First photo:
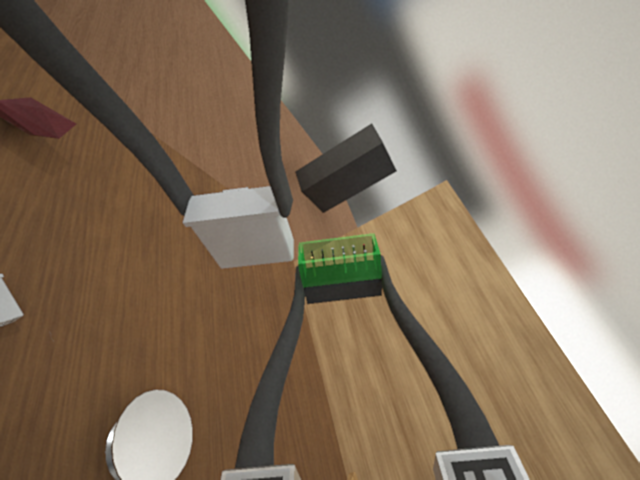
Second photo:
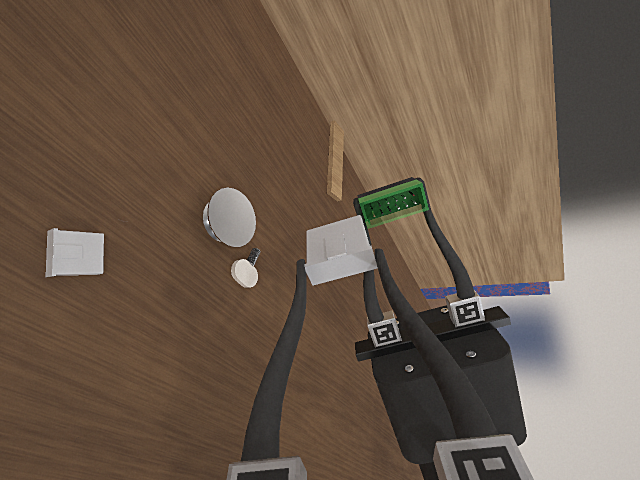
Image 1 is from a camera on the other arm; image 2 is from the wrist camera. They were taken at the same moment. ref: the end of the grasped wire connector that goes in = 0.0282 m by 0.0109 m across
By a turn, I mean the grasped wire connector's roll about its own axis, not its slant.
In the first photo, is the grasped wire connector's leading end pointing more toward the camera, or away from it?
Away
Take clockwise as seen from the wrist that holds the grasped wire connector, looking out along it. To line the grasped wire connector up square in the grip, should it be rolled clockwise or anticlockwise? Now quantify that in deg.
10 degrees clockwise
